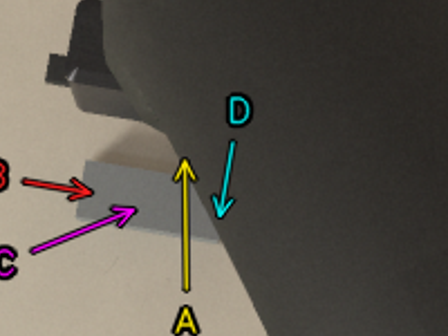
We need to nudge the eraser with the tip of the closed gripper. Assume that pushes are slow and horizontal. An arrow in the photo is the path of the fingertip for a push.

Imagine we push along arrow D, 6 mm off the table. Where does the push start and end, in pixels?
From (232, 141) to (220, 216)

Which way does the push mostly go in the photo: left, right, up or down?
down

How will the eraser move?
It slides, and turns clockwise by about 20° (seen from above).
